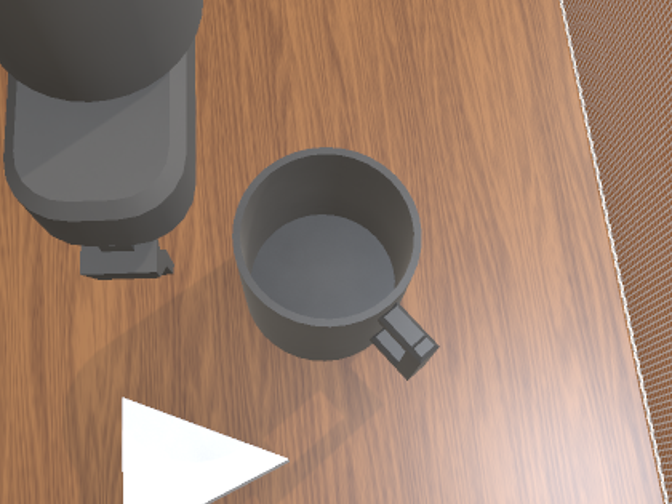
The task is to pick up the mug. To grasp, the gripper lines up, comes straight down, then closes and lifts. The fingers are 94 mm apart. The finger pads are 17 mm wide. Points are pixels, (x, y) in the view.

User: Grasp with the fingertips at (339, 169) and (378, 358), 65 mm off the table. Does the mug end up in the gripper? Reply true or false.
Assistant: false
